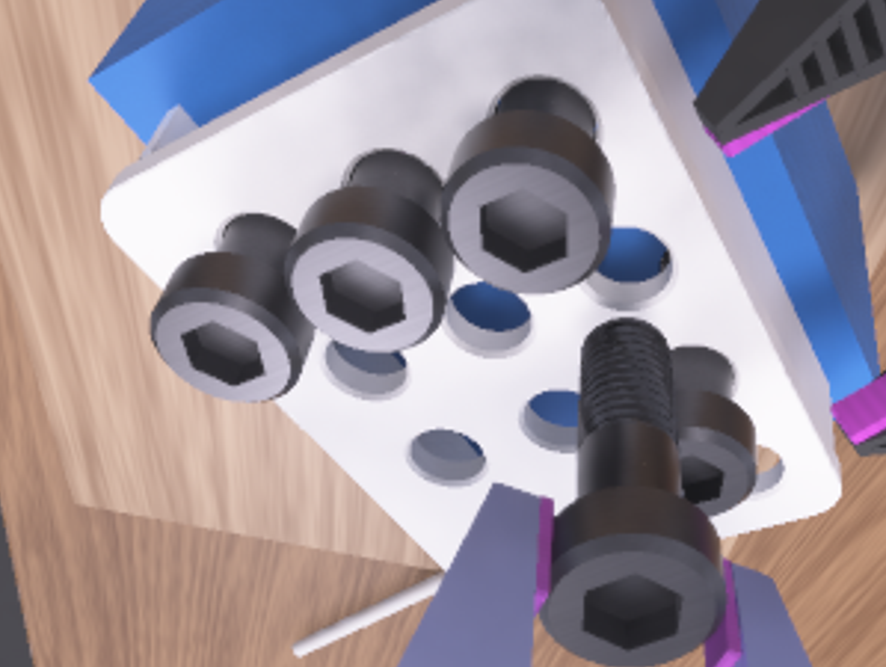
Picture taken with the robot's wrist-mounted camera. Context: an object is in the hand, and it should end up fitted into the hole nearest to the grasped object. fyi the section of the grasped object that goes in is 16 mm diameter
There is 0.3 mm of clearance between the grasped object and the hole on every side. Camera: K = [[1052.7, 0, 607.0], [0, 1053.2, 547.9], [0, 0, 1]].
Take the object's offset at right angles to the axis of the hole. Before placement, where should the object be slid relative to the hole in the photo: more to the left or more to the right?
It should be slid more to the left.
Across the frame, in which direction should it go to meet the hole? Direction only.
left
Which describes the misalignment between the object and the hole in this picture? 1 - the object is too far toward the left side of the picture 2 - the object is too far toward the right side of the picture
2
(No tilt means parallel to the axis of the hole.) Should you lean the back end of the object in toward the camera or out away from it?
away
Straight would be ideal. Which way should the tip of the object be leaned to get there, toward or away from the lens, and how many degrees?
Toward the lens, 10.1°
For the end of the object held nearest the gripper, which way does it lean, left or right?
right
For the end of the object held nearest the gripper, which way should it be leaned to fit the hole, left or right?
left
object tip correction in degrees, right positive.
3.6
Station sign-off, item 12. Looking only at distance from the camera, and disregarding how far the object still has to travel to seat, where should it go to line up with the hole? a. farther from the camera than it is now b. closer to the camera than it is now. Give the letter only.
b
